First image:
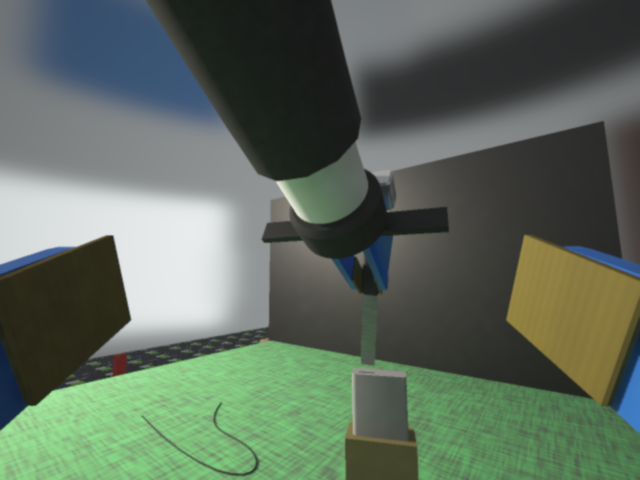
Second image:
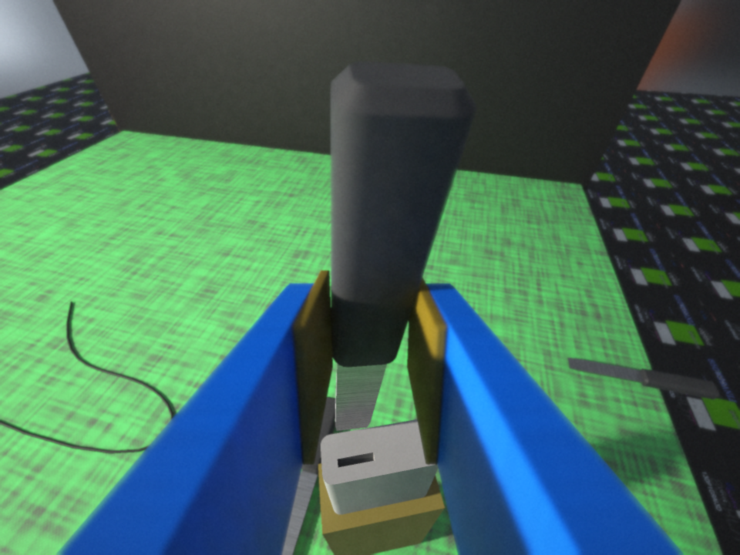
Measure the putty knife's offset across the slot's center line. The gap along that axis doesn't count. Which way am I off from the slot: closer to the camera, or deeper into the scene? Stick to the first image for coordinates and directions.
Deeper into the scene.

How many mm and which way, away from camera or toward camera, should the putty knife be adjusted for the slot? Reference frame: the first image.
10.8 mm toward the camera.

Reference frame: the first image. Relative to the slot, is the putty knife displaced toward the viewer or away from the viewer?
Away from the viewer

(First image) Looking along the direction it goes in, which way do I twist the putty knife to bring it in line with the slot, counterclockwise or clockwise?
Twist it 3° counterclockwise.

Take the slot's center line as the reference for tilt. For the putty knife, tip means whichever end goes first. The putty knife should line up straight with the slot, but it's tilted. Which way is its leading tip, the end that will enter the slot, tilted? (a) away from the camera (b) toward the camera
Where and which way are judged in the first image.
a

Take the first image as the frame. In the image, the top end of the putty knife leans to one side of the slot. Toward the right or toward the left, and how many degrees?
Toward the right, 4°

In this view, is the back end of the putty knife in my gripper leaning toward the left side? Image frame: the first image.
No

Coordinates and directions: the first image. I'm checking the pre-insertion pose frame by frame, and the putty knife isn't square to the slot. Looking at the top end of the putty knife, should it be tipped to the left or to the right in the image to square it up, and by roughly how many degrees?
To the left, about 4°

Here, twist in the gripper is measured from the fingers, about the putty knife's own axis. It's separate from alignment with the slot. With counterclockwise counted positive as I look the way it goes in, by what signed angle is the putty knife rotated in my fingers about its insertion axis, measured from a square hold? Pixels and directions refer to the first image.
7°

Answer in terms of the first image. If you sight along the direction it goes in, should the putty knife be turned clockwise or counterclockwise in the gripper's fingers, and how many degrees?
Clockwise, 7 degrees

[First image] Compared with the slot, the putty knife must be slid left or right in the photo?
Left

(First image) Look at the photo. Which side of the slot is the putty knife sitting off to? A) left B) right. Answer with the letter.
B
